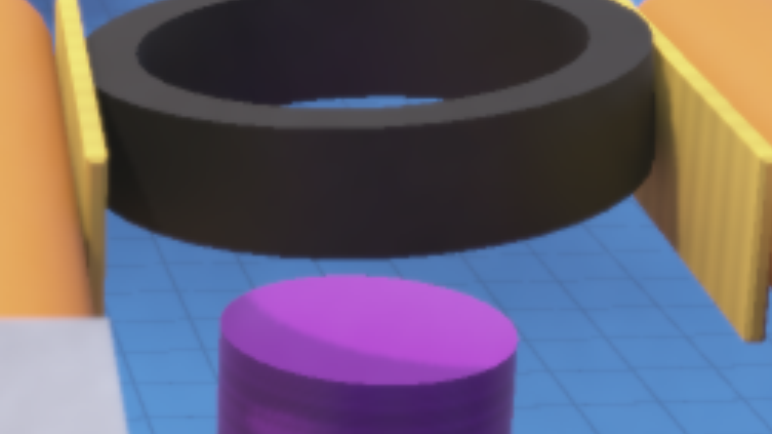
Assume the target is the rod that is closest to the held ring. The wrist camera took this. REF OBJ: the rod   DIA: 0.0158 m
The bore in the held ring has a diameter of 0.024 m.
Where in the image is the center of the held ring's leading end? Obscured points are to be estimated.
[364, 163]
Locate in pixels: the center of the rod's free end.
[367, 327]
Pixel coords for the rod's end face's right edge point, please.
[517, 336]
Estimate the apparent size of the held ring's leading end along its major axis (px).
566 px
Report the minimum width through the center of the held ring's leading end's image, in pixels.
180 px
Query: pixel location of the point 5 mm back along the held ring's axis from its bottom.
[361, 74]
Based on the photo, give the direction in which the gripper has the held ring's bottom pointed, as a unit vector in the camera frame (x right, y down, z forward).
[0.08, 0.96, 0.28]
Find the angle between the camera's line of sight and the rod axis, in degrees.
68.6°
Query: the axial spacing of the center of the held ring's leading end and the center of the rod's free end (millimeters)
8.0 mm
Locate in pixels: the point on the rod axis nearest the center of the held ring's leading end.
[374, 186]
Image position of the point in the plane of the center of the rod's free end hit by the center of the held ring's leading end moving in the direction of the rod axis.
[357, 300]
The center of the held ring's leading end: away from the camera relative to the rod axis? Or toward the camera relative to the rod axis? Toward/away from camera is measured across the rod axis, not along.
Away
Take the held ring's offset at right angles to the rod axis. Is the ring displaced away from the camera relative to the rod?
Yes
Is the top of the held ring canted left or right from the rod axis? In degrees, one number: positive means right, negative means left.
-4.5
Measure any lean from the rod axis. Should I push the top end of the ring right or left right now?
Right
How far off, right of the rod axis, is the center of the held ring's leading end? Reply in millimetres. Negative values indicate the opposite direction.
-0.6
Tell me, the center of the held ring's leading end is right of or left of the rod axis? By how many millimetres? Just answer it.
Left, 0.6 mm
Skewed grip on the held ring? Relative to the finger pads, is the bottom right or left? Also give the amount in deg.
Right, 4.5°
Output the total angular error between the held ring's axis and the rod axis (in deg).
4.5°
